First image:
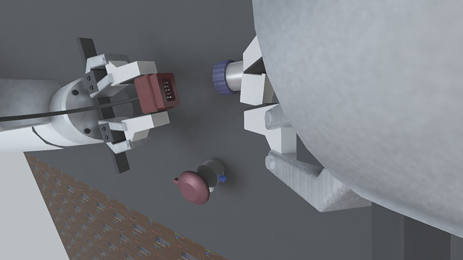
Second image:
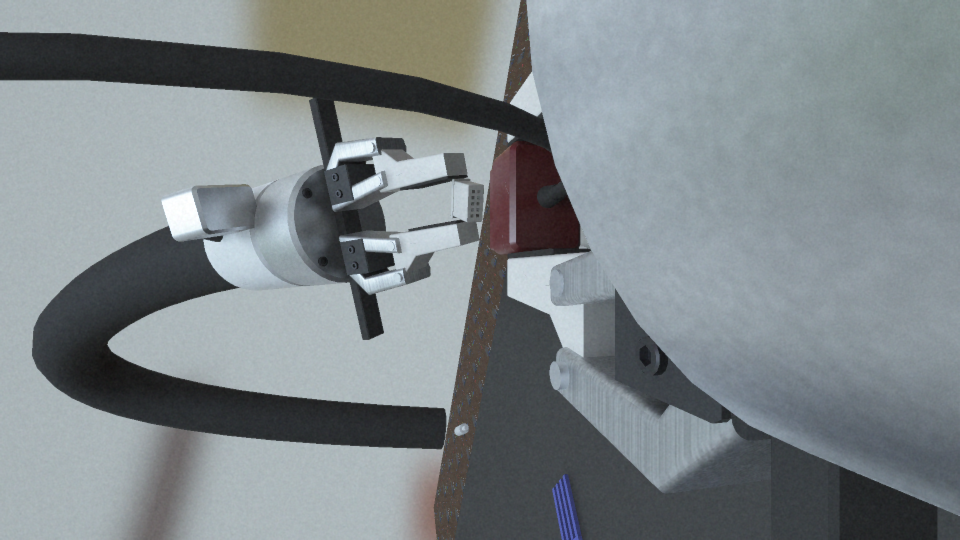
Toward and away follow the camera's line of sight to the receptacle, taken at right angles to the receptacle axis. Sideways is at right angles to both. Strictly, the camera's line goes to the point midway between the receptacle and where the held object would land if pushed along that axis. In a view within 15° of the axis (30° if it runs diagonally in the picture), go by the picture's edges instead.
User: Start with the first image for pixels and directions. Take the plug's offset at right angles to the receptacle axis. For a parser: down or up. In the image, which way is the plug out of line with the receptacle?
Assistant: down

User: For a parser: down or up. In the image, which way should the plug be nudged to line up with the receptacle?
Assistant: up

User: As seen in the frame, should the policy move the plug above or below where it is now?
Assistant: Above

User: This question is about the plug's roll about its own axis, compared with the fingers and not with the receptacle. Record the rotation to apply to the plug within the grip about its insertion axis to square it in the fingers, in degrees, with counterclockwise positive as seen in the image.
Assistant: -8°

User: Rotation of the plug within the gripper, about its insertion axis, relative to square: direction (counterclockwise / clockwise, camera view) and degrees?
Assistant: counterclockwise, 8°

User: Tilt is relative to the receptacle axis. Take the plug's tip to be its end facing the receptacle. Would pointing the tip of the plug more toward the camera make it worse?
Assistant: No

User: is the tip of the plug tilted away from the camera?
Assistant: yes

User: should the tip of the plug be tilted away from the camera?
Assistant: no

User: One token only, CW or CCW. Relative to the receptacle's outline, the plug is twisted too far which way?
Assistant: CW

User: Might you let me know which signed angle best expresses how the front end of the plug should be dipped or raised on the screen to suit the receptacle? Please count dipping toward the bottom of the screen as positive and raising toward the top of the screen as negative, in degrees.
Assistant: +15°

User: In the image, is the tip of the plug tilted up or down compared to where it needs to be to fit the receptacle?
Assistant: up

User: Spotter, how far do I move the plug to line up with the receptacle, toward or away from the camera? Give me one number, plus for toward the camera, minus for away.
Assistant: +1 mm
